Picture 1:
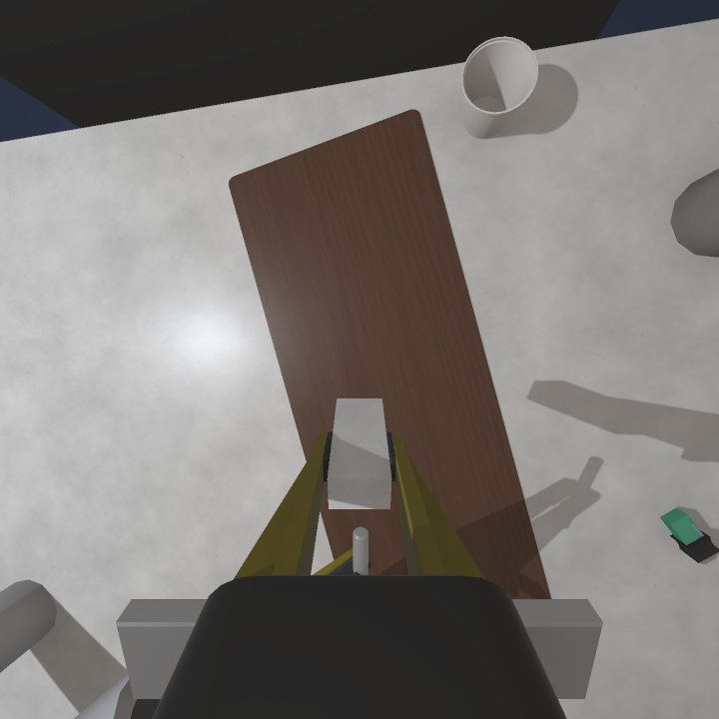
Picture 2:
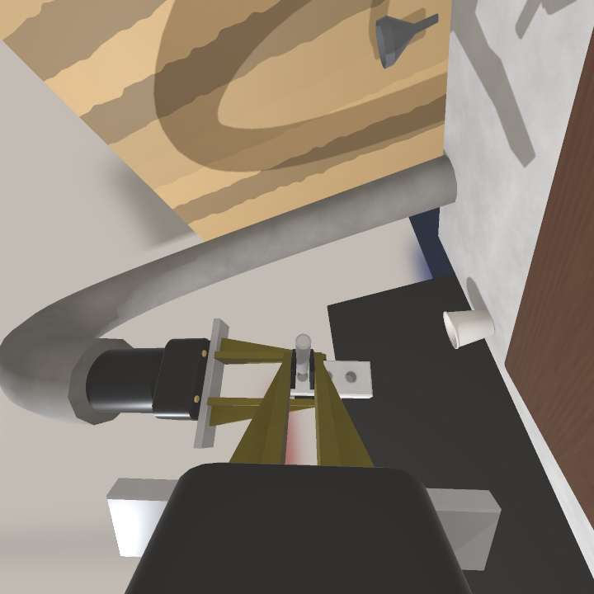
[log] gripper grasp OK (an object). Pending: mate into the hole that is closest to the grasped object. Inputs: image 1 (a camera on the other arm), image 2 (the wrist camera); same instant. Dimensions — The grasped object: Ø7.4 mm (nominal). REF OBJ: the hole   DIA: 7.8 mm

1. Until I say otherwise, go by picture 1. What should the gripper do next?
It's lined up and straight, so guide it straight in.
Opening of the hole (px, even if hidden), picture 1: (361, 489)
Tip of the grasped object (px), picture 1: (360, 531)
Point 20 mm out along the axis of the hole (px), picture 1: (360, 523)
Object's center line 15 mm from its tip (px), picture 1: (360, 554)
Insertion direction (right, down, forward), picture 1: [0.00, -0.92, -0.39]
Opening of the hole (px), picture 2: (302, 375)
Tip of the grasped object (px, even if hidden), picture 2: (302, 368)
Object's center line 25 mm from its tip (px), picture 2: (302, 360)
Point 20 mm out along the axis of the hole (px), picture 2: (302, 370)
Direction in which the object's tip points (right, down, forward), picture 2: [0.01, 0.42, 0.91]
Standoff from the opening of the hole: 26 mm
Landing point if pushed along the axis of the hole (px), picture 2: (302, 375)
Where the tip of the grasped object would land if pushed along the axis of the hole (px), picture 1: (360, 489)
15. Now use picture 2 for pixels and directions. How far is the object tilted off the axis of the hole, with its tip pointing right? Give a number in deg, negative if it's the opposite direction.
0
